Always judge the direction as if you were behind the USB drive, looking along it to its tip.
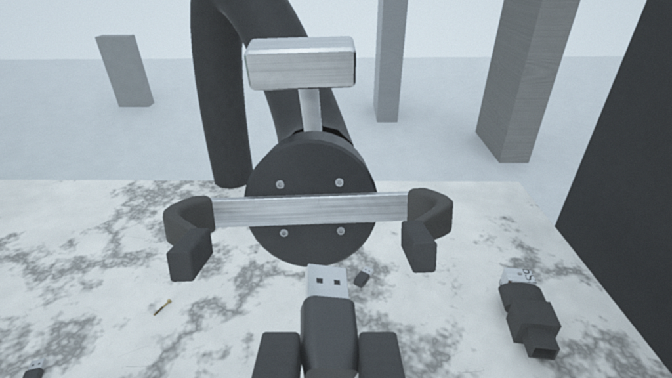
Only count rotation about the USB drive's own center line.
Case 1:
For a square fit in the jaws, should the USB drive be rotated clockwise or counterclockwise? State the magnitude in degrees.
16° counterclockwise
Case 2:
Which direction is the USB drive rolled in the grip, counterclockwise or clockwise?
Clockwise
